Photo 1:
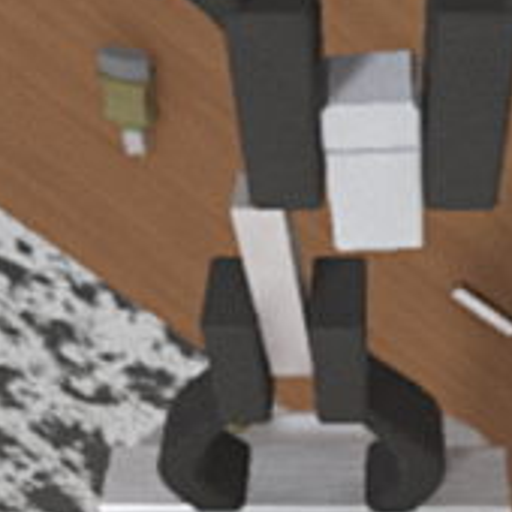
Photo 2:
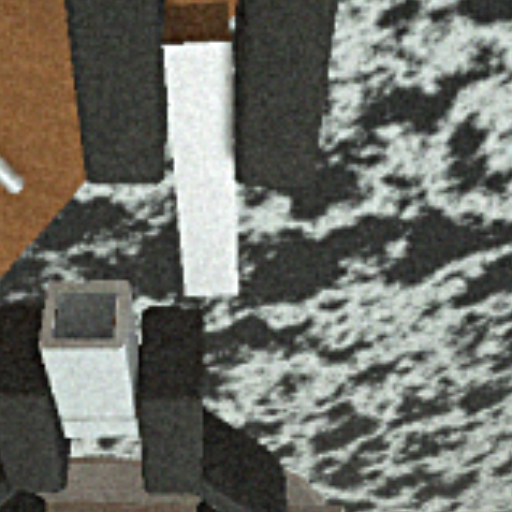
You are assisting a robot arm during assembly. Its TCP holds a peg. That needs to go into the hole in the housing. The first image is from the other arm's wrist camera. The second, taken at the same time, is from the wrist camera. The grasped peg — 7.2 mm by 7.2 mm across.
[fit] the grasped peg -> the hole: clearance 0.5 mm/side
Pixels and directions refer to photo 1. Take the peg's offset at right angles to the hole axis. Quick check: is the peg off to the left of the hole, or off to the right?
It's off to the left.

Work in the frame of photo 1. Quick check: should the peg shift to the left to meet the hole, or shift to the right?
It should shift to the right.

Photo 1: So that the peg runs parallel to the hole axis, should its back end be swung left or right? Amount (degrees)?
0.0°

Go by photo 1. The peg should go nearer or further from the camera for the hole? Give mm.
Nearer, 9 mm.

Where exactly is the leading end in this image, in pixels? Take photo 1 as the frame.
[259, 190]

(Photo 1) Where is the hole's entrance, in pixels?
[379, 216]

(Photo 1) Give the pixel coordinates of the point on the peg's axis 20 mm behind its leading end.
[278, 277]

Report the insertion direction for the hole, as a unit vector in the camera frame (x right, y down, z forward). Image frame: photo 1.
[-0.05, -0.66, -0.75]

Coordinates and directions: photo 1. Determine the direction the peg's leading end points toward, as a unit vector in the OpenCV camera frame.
[-0.05, -0.66, -0.75]

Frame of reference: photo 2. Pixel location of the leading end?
[210, 275]

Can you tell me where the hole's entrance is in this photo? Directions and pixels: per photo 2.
[85, 314]

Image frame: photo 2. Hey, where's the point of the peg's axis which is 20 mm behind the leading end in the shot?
[204, 174]

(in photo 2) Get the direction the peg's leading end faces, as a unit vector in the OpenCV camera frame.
[0.05, 0.68, 0.73]

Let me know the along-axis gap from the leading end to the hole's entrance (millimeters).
0

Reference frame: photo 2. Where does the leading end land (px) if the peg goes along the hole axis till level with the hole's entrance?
[210, 276]

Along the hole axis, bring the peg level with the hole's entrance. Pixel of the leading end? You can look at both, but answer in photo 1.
[259, 189]
